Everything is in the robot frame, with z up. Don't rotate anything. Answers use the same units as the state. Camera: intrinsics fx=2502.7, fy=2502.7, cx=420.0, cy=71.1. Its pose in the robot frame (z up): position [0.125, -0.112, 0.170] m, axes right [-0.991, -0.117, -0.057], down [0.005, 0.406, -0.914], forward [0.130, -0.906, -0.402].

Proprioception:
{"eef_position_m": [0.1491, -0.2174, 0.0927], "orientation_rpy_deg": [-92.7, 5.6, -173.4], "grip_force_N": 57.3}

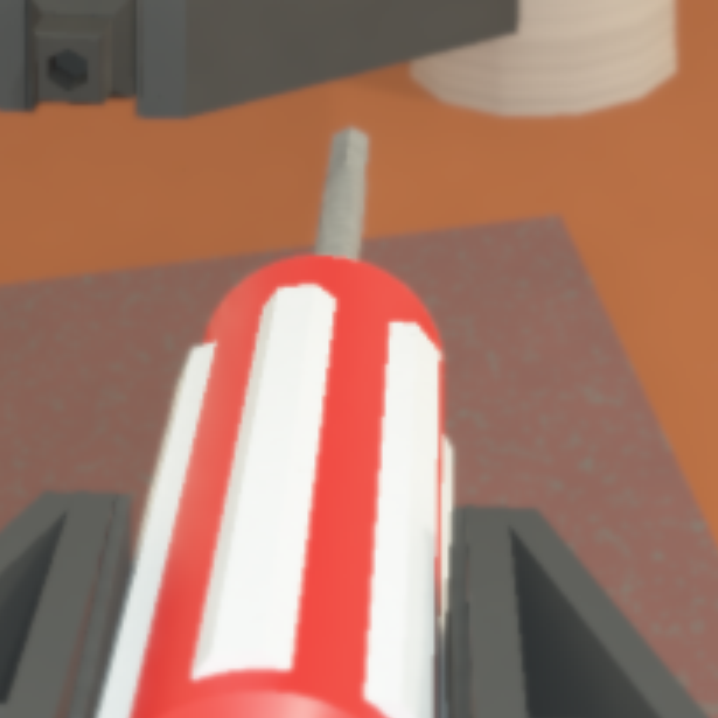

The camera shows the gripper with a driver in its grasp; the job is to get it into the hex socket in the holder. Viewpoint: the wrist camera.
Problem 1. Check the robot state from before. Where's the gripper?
[0.1491, -0.2174, 0.0927]
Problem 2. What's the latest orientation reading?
[-92.7, 5.6, -173.4]
